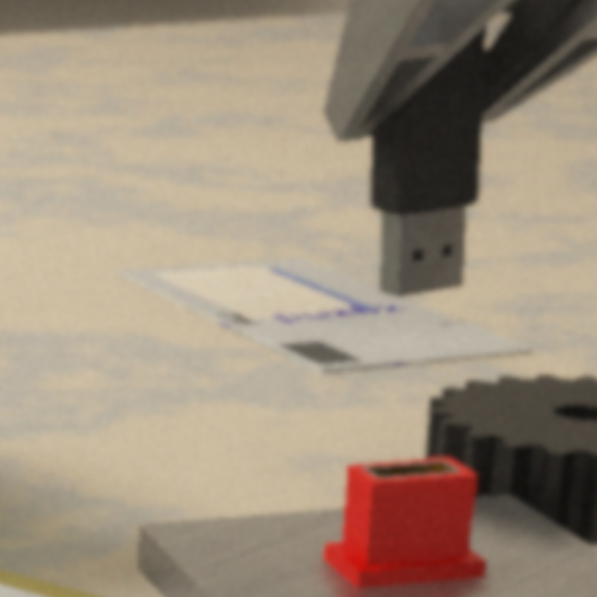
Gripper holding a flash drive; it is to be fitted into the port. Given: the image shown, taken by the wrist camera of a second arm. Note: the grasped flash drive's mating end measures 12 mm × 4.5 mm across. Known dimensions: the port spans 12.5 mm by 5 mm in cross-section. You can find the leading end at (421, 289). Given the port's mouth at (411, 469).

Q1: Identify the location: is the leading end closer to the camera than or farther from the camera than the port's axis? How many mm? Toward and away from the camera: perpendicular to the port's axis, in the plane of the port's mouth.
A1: 0.6 mm farther

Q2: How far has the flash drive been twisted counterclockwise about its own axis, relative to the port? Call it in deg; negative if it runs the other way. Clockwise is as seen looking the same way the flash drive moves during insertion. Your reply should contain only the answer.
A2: 13

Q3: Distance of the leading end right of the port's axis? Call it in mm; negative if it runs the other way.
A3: -0.6

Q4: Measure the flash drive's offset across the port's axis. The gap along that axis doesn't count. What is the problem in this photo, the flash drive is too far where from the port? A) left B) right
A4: A

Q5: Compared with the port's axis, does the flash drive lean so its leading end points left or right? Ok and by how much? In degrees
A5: 3° right

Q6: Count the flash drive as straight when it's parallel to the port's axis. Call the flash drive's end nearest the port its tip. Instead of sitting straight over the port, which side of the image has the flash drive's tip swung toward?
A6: Right
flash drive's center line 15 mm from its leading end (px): (425, 185)
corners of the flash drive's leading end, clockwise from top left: (378, 292), (444, 281), (464, 286), (398, 298)
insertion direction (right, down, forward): [-0.01, 0.93, 0.36]
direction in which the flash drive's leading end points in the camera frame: [0.04, 0.93, 0.37]
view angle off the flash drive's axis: 77°
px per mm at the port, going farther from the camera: 1.9
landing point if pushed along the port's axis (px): (407, 468)
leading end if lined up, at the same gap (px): (426, 290)
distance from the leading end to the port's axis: 0.9 mm
